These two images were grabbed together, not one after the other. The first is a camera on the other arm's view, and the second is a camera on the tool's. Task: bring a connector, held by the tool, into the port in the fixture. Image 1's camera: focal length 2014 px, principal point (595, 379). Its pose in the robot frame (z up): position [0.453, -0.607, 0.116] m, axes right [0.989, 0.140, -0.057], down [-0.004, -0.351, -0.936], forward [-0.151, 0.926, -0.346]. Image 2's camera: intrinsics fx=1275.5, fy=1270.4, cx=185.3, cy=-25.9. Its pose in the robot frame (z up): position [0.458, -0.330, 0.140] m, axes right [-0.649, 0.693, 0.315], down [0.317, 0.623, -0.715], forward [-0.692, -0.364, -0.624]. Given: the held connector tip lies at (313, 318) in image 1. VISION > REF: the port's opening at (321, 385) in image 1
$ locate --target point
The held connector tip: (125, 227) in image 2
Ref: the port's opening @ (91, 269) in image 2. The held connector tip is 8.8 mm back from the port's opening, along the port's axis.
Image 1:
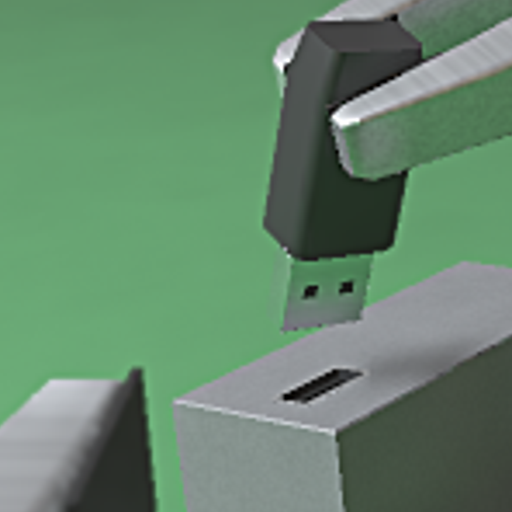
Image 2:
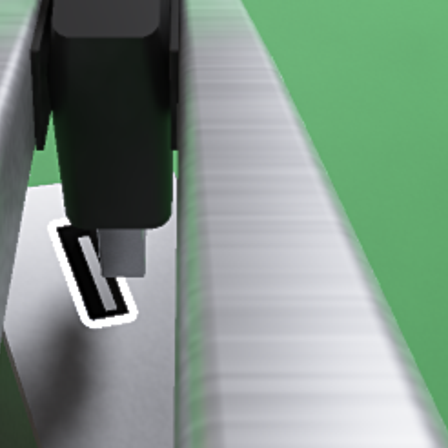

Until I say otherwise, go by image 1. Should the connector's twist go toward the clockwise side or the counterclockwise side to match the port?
counterclockwise
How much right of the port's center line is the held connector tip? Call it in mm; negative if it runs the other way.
0
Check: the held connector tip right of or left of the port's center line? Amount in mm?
0 mm
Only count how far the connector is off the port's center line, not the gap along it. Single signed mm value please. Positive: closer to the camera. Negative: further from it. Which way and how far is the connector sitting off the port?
-1
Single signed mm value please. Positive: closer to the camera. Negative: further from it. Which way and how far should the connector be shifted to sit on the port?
1
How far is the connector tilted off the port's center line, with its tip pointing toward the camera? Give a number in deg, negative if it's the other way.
-14
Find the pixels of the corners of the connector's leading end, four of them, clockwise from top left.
(264, 315), (345, 304), (361, 321), (280, 333)
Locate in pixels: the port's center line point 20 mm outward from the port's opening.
(305, 237)
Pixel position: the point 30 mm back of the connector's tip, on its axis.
(351, 109)
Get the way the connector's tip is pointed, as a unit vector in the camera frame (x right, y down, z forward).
[-0.23, 0.83, 0.51]
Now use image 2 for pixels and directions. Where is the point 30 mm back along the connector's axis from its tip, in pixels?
(113, 51)
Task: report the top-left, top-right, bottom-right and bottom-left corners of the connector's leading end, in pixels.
(106, 179), (147, 179), (145, 278), (101, 278)
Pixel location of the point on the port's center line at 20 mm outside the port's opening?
(145, 156)
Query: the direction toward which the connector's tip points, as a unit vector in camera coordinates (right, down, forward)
[0.00, 0.67, 0.74]
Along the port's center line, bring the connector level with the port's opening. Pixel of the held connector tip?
(102, 275)
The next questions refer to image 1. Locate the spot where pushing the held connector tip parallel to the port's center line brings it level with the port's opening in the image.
(320, 382)
